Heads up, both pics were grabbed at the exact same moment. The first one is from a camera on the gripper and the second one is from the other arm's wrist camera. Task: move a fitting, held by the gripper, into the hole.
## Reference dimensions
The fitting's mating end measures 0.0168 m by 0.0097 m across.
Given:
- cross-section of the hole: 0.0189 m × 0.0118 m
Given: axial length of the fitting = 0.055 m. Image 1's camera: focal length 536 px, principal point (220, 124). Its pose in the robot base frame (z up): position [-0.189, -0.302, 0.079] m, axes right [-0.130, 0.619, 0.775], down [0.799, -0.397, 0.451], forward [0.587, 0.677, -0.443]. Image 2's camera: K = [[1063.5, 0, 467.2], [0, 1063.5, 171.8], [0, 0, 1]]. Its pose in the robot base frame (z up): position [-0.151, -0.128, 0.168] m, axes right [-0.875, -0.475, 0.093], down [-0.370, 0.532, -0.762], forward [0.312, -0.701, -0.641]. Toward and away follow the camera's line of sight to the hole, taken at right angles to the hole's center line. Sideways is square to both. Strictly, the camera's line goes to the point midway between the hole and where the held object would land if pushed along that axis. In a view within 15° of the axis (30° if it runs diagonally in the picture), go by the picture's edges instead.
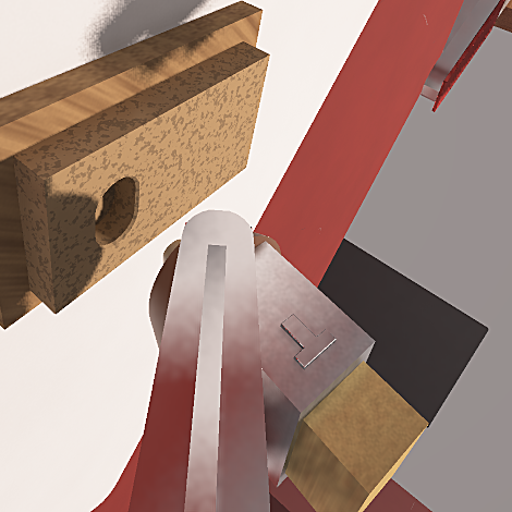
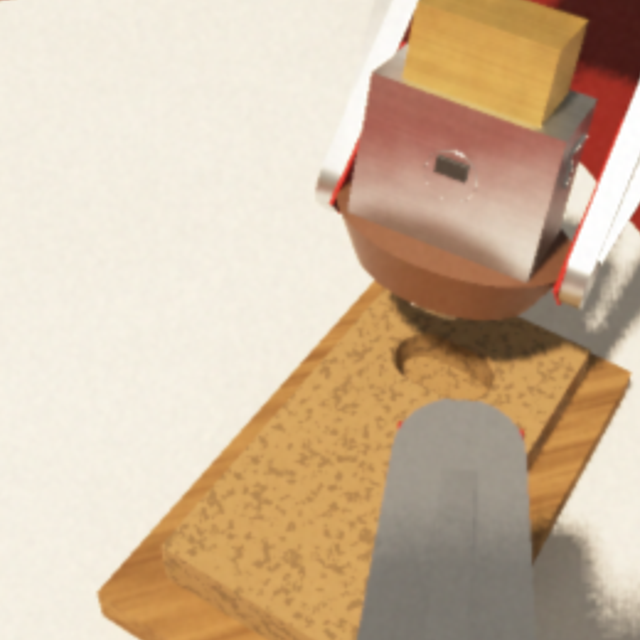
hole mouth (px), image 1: (117, 213)
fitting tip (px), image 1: (174, 256)
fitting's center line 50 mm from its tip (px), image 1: (358, 457)
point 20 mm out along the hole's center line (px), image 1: (184, 264)
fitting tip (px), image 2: (436, 304)
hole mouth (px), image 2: (444, 364)
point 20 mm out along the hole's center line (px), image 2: (453, 288)
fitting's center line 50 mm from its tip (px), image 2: (497, 40)
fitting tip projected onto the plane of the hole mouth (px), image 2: (429, 364)
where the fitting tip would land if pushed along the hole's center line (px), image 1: (122, 216)

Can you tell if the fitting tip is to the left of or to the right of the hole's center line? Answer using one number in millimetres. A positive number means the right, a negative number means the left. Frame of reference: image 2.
-2.5

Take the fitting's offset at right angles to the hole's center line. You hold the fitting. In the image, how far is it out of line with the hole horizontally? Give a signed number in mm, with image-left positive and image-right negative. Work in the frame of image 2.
+2.5 mm

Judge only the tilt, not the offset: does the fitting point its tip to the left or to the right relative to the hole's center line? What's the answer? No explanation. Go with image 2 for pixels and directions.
left

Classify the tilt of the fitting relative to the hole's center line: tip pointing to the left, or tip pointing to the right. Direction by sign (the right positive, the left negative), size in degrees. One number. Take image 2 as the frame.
-5

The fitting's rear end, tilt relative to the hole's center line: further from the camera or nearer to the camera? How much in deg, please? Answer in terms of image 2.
further, 10°

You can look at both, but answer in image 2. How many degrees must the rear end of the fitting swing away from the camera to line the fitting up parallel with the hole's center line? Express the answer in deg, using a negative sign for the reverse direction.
-10

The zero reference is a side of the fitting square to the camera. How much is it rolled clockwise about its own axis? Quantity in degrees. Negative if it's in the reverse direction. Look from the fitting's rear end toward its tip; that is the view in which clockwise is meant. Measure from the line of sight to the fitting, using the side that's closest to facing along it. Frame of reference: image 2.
15

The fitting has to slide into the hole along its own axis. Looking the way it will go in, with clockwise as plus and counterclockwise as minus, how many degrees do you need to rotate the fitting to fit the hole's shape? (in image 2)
+6°

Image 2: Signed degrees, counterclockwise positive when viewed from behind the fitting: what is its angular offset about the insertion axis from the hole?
+6

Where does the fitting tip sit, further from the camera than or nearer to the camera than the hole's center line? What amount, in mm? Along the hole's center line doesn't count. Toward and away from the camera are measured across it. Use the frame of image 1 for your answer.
further, 2.6 mm
